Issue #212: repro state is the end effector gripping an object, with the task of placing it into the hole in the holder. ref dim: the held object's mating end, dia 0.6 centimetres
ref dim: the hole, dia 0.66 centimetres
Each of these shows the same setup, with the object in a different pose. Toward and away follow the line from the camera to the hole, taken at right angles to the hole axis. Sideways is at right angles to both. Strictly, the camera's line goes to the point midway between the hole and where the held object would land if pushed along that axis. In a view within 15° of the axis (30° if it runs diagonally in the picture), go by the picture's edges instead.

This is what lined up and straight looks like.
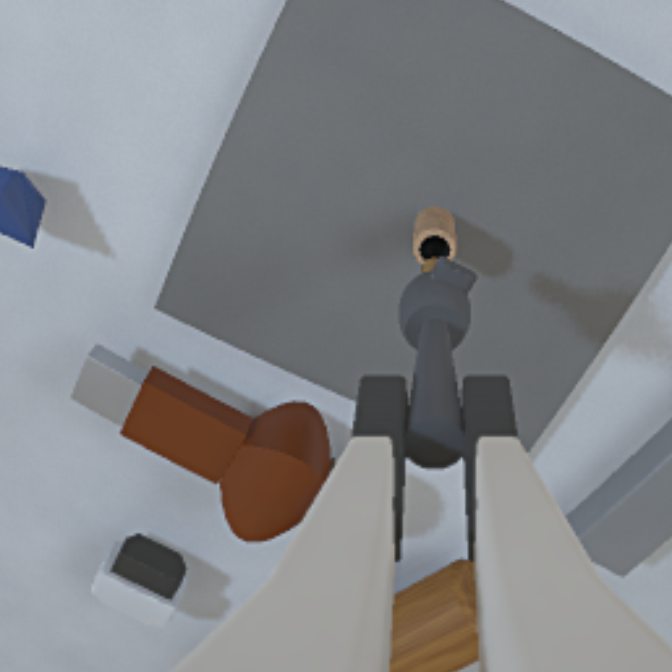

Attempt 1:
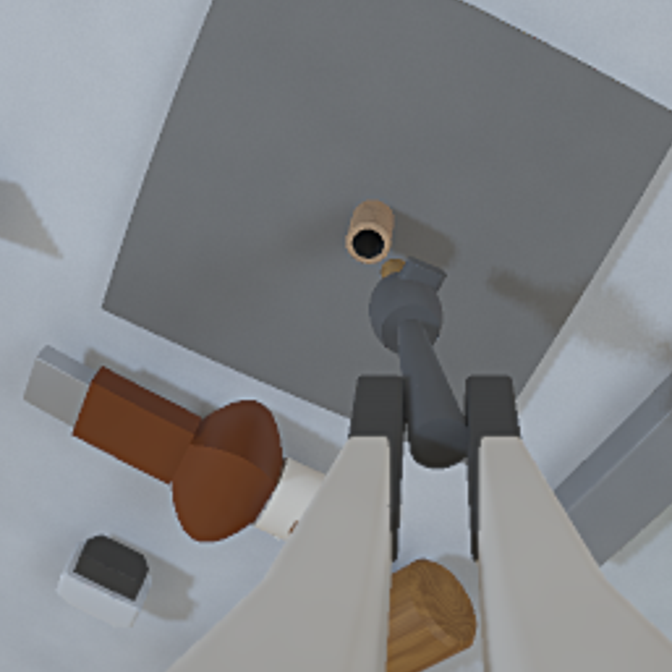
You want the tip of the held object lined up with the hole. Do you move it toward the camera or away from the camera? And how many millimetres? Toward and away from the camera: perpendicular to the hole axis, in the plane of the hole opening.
toward, 1.7 mm
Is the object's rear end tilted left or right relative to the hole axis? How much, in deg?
right, 9 degrees
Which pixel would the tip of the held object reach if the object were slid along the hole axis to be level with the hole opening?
[396, 255]

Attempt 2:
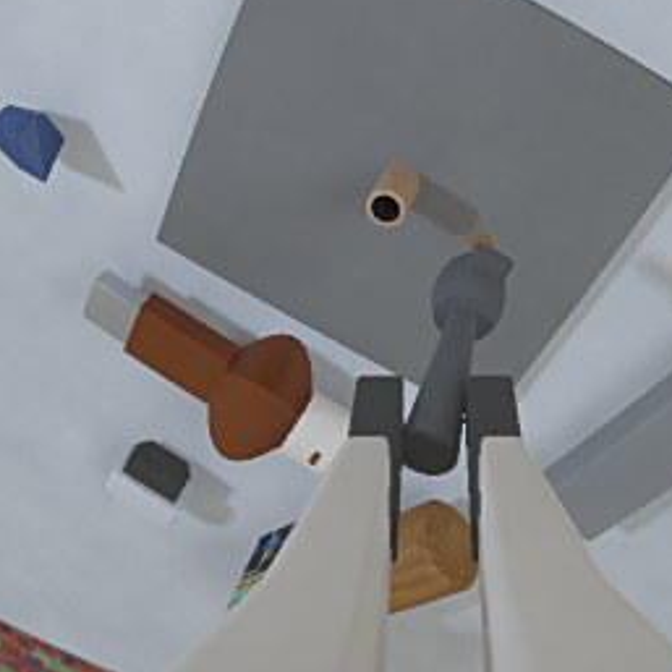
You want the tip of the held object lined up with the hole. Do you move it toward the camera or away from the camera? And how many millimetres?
away, 10.8 mm
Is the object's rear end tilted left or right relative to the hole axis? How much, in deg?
right, 1 degree
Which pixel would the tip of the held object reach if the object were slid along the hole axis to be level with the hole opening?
[492, 210]

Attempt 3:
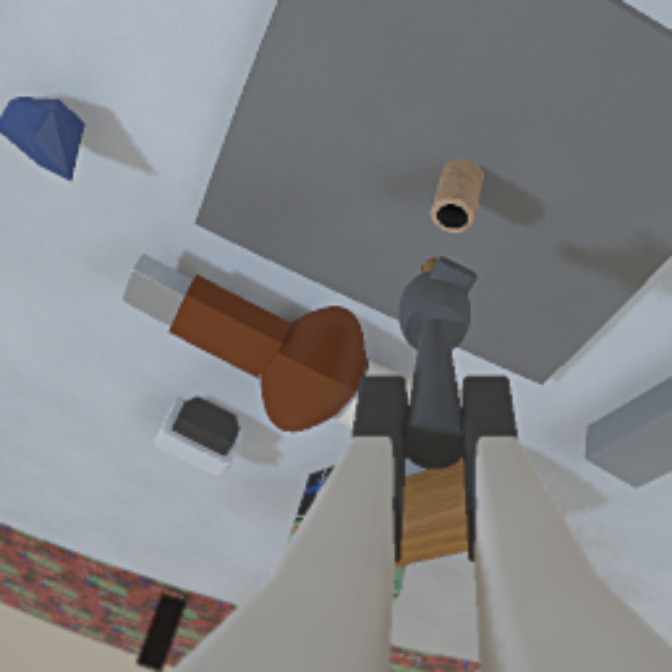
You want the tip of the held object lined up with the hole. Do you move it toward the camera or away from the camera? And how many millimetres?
toward, 4.8 mm
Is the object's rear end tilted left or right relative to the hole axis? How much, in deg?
right, 6 degrees
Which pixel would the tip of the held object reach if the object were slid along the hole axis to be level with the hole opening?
[444, 231]

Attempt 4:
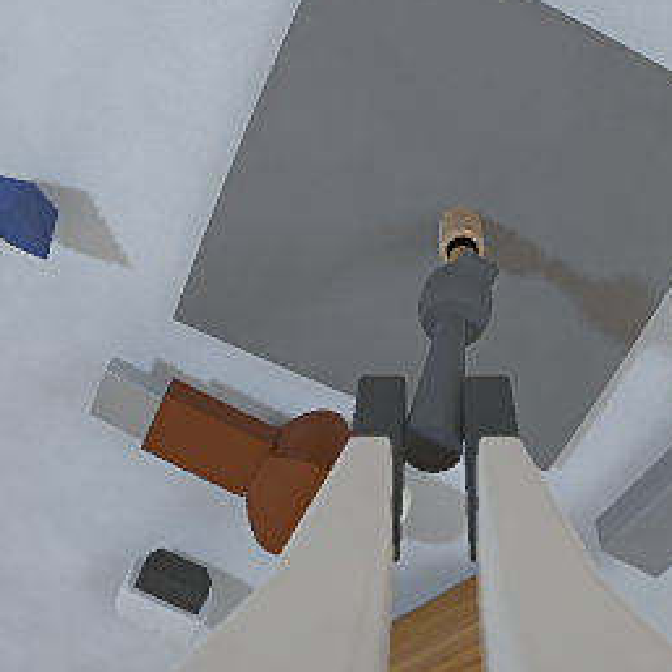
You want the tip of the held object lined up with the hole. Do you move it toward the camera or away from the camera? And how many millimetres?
away, 1.2 mm
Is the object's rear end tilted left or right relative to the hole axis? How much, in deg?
left, 6 degrees
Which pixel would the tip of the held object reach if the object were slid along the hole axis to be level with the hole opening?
[462, 245]

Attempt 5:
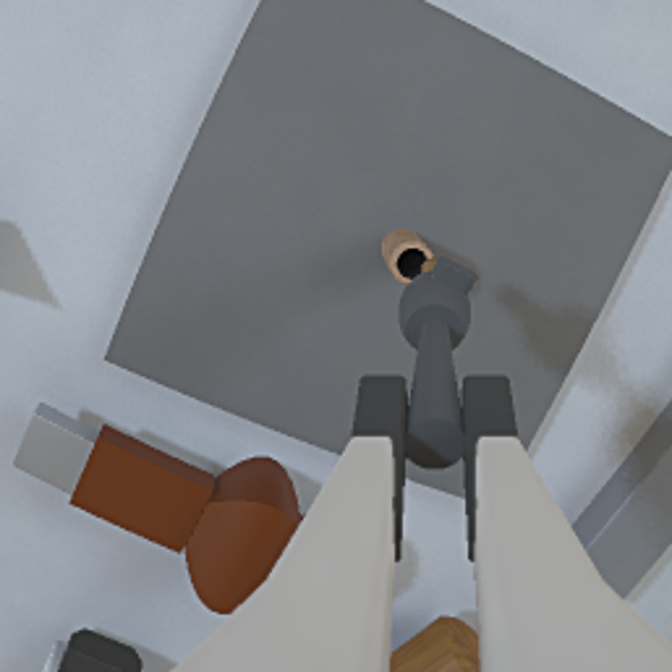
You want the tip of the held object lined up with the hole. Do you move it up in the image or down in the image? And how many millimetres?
down, 0.2 mm
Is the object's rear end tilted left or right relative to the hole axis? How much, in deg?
left, 11 degrees
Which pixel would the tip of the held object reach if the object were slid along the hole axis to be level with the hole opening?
[427, 262]

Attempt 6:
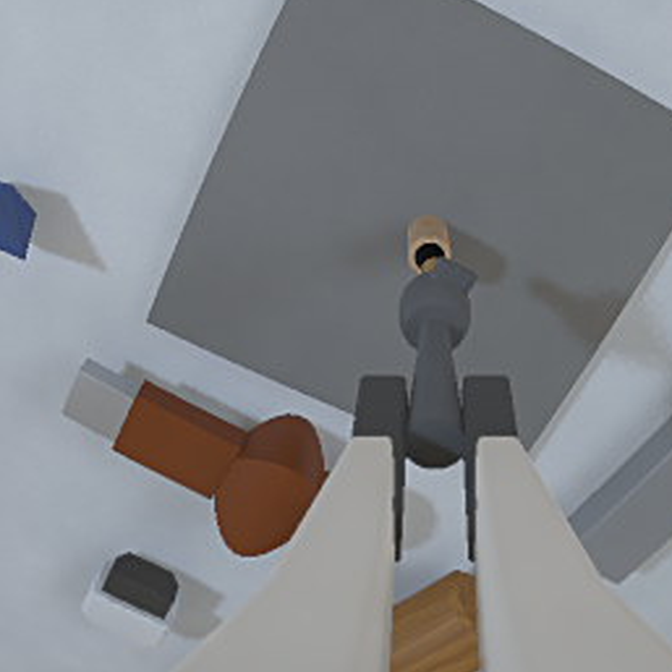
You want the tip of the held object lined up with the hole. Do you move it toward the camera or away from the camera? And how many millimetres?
away, 1.5 mm
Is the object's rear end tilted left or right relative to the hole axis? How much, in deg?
left, 2 degrees
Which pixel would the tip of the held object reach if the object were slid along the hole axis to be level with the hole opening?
[432, 250]
